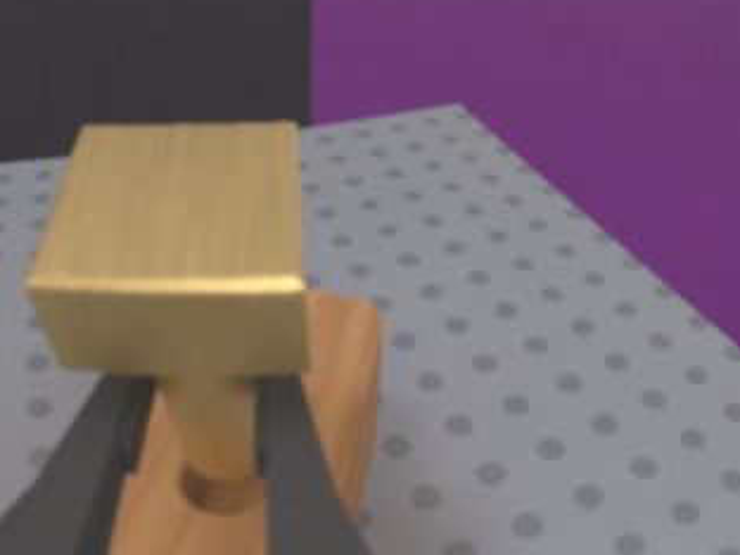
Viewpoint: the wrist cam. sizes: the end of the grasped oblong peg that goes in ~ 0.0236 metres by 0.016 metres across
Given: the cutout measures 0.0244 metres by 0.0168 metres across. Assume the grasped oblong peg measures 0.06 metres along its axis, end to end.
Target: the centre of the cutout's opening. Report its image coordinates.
[228, 462]
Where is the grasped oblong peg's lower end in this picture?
[227, 429]
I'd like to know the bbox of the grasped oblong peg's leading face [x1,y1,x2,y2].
[190, 385, 264, 477]
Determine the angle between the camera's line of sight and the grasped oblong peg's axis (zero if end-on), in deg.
31
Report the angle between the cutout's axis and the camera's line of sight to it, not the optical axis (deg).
34
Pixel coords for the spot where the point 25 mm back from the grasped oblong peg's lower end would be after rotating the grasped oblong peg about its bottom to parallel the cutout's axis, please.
[212, 342]
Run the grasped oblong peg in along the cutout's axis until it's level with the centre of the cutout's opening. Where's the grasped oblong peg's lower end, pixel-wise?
[232, 457]
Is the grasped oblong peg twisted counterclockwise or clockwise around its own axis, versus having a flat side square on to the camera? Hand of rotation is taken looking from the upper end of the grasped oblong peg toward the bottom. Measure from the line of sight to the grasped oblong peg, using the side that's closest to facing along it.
Clockwise
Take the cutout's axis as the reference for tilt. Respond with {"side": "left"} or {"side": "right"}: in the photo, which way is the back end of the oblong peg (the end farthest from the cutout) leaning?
{"side": "left"}
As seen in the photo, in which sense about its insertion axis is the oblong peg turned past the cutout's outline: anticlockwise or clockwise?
anticlockwise
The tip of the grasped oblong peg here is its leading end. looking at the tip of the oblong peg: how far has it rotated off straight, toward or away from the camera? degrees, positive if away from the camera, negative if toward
+6°
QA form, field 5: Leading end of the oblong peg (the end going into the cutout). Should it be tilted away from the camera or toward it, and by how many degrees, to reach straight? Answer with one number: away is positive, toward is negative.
-6°
